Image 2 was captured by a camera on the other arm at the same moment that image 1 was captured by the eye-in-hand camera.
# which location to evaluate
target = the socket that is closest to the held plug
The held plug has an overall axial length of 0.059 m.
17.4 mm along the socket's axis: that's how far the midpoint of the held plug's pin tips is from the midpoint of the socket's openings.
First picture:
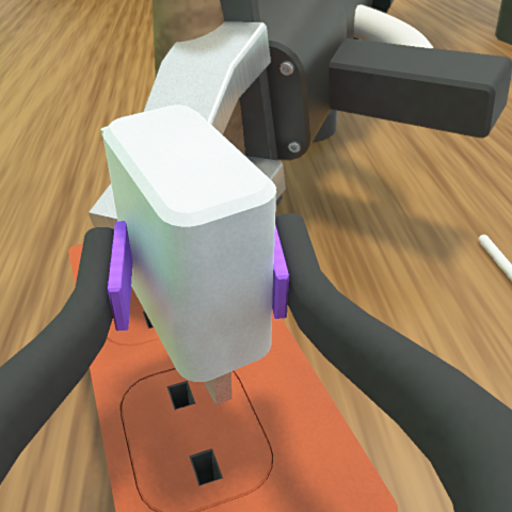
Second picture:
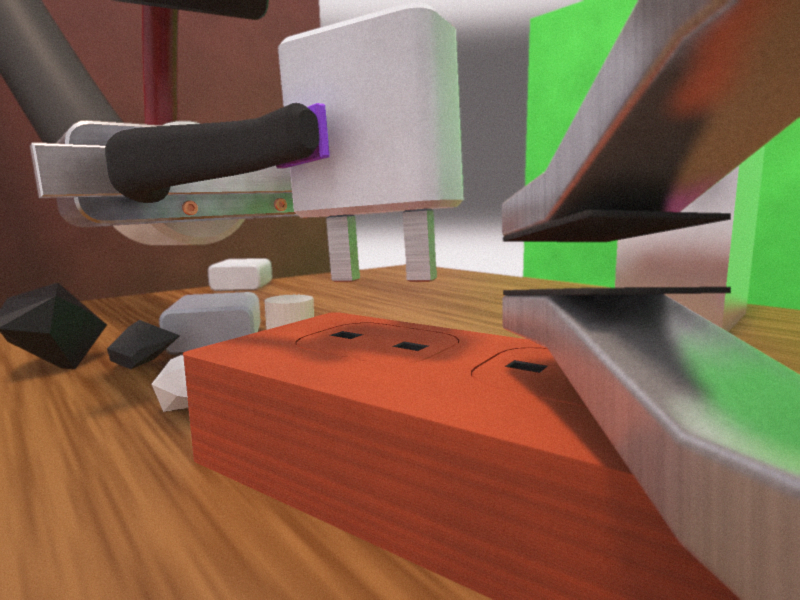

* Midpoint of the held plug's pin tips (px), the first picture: [198, 359]
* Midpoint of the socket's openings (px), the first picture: [192, 428]
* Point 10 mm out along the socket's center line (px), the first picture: [189, 402]
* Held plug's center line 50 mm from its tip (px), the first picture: [184, 190]
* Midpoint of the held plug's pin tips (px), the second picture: [382, 281]
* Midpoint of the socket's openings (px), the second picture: [377, 340]
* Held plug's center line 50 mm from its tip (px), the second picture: [367, 72]
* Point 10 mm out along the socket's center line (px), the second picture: [376, 304]
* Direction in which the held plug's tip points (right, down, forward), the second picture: [0.07, 0.99, 0.16]
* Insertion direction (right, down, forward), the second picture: [0.02, 0.98, 0.19]
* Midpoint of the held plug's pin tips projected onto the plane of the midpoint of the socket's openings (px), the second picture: [384, 347]
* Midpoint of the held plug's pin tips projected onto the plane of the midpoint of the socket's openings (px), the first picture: [203, 405]

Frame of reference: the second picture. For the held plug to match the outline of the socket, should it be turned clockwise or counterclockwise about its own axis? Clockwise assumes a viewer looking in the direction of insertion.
Clockwise

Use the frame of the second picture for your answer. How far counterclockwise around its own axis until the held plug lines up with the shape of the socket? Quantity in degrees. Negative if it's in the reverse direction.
-8

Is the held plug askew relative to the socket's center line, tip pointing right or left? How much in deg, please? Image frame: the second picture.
Right, 3°

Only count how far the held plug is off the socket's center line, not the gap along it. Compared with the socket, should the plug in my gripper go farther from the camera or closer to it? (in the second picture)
It should go farther from the camera.

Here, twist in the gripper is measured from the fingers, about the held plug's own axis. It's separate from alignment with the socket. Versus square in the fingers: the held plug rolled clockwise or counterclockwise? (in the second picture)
Counterclockwise

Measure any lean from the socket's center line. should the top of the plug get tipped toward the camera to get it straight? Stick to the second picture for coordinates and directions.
yes

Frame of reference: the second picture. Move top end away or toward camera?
toward

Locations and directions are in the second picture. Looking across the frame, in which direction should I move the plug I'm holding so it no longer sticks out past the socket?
To the left.

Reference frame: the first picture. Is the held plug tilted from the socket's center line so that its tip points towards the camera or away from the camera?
Away
